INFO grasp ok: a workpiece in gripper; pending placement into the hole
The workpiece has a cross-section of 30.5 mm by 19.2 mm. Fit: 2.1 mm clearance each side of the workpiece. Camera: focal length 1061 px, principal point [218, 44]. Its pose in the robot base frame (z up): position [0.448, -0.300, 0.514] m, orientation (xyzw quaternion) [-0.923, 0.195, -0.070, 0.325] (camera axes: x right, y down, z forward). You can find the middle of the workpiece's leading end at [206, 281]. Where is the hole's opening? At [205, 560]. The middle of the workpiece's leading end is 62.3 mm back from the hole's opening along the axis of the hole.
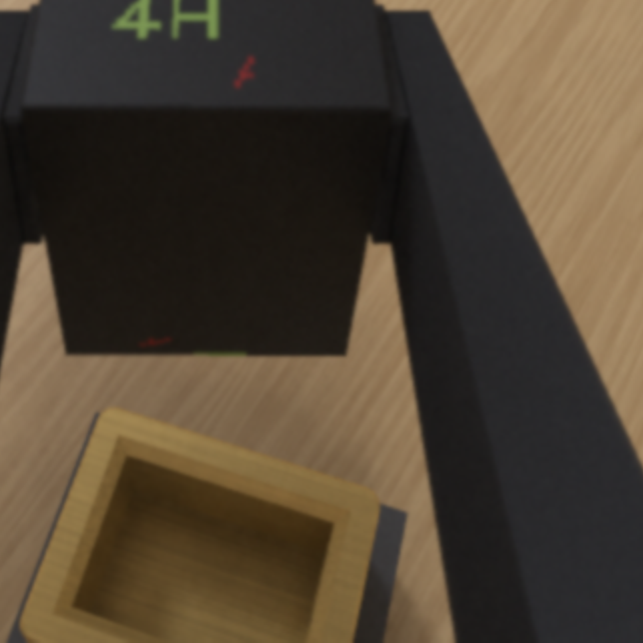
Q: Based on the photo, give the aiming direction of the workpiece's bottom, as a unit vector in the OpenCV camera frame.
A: [-0.01, 0.71, 0.71]

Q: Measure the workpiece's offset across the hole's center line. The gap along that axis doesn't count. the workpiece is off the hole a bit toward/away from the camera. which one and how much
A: away, 15 mm

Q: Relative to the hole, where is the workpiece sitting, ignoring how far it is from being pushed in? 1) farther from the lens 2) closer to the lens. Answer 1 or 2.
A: 1

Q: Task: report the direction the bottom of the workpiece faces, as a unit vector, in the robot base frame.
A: [-0.05, -0.10, -0.99]

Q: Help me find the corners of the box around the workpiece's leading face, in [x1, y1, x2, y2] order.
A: [65, 212, 346, 357]

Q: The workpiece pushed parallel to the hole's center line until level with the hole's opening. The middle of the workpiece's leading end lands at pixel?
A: [209, 456]

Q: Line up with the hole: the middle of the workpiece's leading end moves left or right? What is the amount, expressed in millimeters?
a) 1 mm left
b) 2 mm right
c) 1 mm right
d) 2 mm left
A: a

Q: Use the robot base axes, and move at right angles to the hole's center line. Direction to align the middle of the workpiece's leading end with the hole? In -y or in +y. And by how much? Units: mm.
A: -y, 14 mm

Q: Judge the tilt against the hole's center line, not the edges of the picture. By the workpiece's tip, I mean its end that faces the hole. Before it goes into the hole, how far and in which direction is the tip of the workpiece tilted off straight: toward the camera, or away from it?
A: 6° toward the camera

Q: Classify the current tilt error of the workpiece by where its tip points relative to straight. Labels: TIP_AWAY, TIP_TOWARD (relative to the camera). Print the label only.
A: TIP_TOWARD

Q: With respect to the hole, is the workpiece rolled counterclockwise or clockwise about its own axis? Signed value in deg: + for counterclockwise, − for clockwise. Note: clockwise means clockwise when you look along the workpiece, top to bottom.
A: 18

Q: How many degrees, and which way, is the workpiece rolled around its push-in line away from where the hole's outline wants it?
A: 18° counterclockwise.

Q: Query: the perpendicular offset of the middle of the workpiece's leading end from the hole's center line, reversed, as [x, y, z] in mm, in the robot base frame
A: [-6.6, -14.0, 0.0]

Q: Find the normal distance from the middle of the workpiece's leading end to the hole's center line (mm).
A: 15 mm
